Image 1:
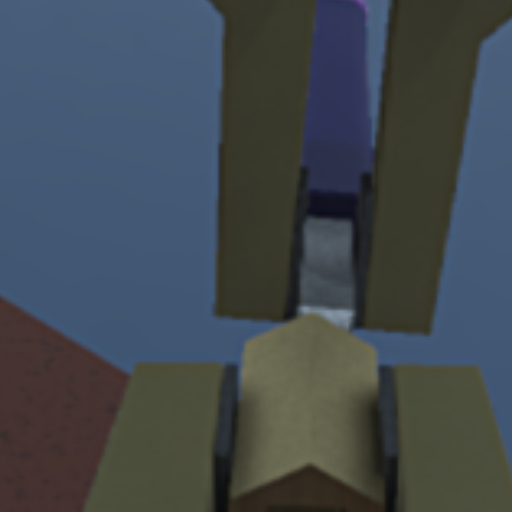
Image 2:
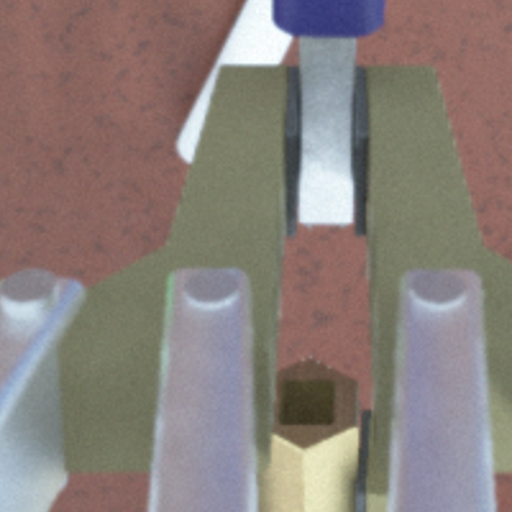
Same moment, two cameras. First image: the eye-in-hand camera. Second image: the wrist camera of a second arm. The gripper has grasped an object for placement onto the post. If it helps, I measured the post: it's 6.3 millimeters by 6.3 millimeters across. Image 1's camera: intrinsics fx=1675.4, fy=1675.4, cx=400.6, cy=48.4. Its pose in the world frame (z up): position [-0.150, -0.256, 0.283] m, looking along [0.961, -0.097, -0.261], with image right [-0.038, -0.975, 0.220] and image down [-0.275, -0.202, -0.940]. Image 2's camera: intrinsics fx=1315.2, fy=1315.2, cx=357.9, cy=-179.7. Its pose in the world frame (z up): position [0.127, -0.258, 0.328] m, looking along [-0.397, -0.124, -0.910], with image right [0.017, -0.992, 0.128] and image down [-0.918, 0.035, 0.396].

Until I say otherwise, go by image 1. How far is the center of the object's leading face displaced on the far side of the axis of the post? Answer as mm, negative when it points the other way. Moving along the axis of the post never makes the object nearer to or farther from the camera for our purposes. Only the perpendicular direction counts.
-7

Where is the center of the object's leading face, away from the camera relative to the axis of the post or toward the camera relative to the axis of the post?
Toward

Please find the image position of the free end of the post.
(323, 340)

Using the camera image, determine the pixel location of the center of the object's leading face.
(308, 377)

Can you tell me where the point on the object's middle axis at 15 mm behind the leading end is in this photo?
(306, 458)

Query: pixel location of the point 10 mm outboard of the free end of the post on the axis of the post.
(323, 383)

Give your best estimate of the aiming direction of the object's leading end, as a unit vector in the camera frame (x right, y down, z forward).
[-0.04, -0.29, 0.96]

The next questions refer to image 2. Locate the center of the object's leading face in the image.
(307, 402)

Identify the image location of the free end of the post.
(325, 214)

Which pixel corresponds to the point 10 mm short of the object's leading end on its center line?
(307, 460)

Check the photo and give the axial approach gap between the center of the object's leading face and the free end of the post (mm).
23

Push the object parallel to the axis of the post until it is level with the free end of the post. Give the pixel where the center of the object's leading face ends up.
(307, 257)

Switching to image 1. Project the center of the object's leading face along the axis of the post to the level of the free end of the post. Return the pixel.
(311, 278)

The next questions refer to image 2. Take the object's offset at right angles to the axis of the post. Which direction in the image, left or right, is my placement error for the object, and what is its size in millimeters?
Left, 2 mm

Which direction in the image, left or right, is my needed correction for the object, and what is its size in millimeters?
Right, 2 mm
